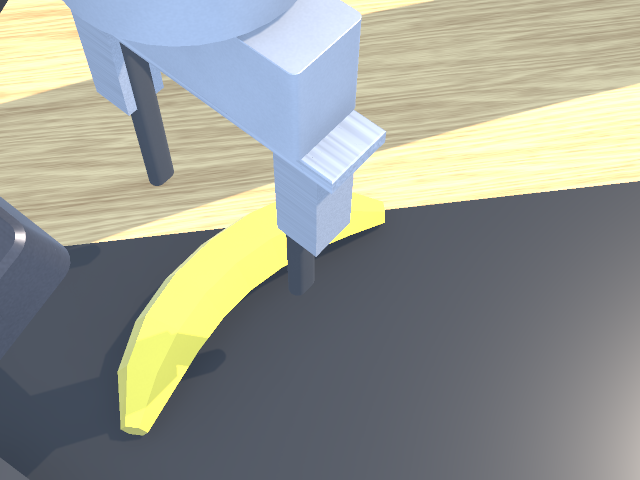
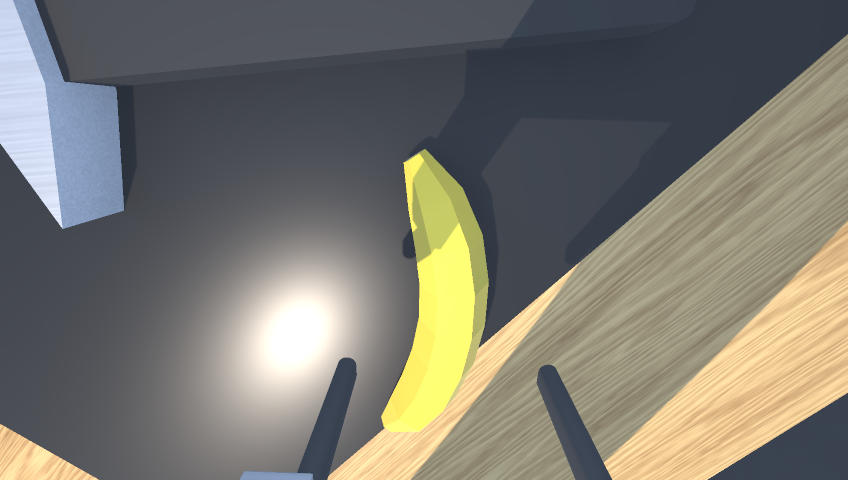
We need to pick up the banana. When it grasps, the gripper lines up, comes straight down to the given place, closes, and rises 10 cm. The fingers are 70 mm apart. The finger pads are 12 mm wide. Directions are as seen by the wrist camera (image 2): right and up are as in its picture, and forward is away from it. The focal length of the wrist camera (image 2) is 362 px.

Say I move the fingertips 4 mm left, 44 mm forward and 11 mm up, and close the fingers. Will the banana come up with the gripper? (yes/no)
yes

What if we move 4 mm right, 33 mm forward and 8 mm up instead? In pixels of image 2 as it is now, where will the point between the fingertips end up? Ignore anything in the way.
[450, 328]

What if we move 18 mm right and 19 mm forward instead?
[485, 355]

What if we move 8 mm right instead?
[466, 371]

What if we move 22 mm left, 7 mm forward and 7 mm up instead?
[392, 349]
